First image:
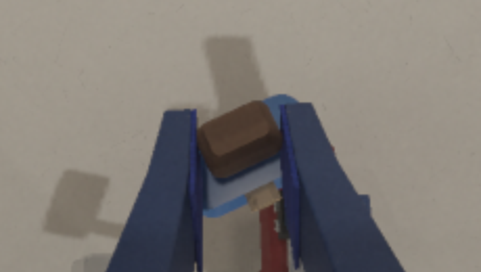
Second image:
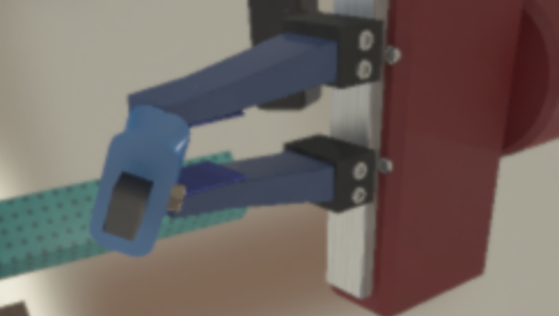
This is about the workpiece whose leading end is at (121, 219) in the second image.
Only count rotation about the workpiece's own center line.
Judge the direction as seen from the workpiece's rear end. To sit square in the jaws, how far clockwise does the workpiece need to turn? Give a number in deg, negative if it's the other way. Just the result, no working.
21
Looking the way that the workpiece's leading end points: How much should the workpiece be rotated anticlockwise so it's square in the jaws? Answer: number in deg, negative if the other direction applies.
-21
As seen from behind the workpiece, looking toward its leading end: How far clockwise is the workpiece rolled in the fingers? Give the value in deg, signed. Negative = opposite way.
-21
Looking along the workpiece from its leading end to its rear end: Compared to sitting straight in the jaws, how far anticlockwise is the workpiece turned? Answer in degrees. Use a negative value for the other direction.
-21
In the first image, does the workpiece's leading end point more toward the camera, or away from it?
away
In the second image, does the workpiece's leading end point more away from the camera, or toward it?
toward
